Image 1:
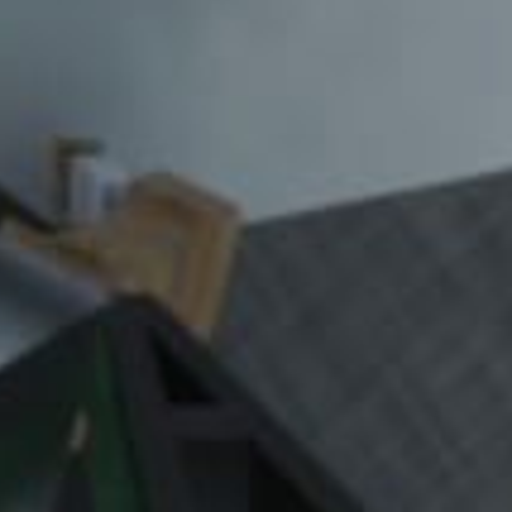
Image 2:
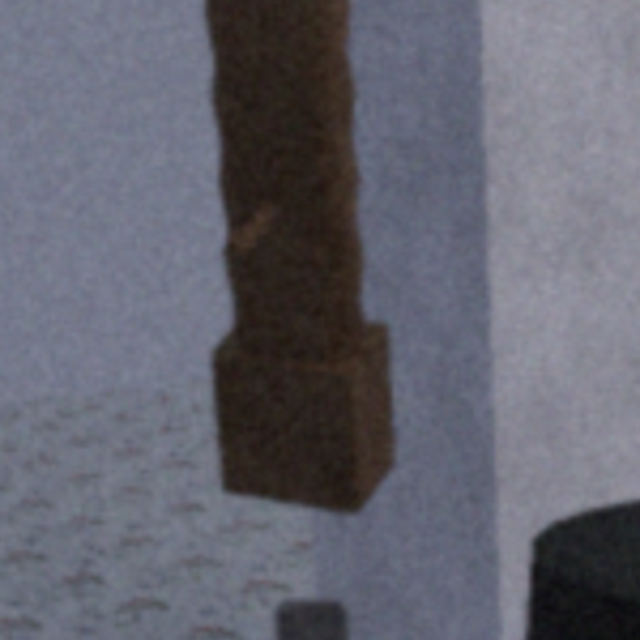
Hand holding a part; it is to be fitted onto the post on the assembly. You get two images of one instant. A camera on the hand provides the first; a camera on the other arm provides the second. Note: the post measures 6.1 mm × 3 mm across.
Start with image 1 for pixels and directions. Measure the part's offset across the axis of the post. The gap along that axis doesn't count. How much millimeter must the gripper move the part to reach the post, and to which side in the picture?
4 mm to the left
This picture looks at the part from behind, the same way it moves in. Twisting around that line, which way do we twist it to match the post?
Counterclockwise.
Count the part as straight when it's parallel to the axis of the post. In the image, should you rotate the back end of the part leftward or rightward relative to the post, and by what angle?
Rightward, 20°
